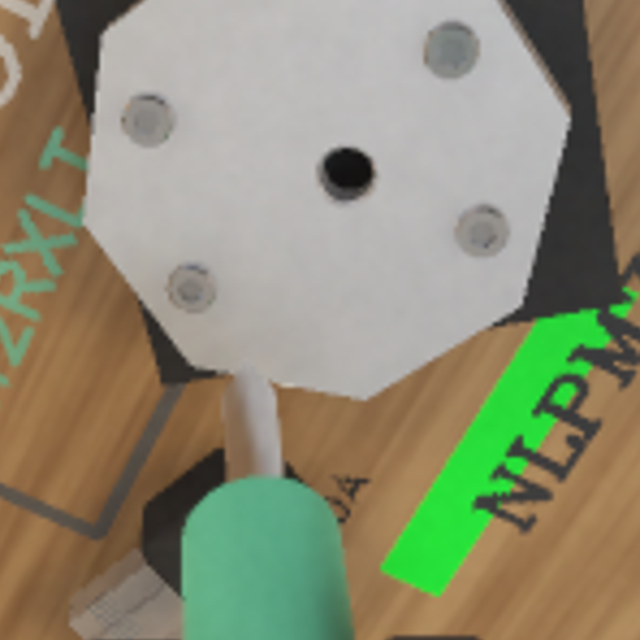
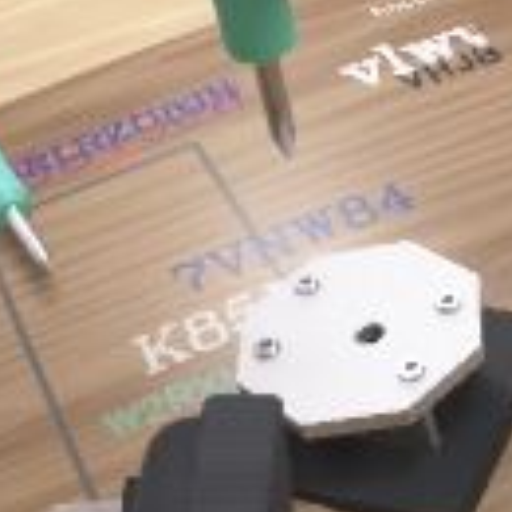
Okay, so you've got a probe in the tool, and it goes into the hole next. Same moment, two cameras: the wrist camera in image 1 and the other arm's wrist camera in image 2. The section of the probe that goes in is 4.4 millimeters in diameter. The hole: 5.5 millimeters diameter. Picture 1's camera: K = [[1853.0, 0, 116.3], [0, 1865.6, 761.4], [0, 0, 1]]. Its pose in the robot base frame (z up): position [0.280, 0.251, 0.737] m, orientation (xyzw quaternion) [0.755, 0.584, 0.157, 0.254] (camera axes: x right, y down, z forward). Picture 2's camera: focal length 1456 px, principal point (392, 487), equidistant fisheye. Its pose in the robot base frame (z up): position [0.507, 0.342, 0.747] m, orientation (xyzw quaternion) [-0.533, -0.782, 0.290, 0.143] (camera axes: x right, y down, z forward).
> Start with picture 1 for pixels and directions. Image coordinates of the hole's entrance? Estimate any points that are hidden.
(346, 176)
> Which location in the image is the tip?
(246, 362)
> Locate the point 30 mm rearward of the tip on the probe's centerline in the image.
(262, 562)
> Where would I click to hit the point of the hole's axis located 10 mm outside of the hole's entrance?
(335, 211)
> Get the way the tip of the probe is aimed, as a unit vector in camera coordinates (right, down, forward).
[0.01, -0.65, 0.76]
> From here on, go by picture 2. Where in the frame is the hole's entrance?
(369, 333)
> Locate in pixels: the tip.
(289, 158)
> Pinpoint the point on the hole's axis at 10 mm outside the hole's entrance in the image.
(356, 295)
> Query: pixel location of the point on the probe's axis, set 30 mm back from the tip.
(258, 28)
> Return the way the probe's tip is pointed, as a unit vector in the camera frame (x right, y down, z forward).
[0.11, 0.52, 0.85]
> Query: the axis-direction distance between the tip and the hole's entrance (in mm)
42.3 mm
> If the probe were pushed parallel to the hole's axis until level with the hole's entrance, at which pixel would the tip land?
(348, 331)
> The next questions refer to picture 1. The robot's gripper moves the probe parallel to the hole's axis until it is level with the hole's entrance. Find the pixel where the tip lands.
(305, 188)
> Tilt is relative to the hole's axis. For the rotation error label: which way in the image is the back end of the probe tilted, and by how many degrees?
Right, 11°
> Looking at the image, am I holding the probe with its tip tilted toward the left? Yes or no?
Yes
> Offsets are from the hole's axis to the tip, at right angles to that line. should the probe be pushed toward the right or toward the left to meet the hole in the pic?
toward the right
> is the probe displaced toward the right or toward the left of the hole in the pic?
toward the left
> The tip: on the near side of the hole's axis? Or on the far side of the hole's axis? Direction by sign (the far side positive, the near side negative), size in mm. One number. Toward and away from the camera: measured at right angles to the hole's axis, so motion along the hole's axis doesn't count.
+2.5
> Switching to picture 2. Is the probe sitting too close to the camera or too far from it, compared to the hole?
Too far
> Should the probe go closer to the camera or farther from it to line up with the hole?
Closer
